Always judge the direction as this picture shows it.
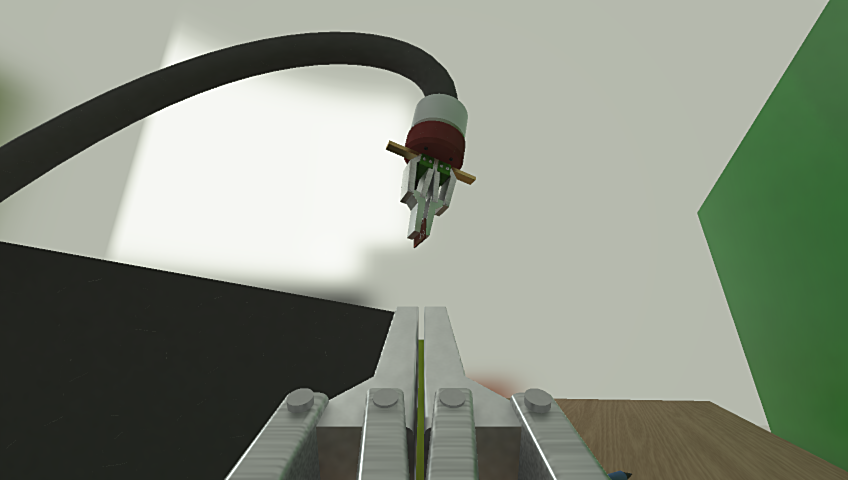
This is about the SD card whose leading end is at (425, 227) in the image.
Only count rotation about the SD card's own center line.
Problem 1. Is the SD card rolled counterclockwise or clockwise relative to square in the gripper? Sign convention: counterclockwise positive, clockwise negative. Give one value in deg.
+9
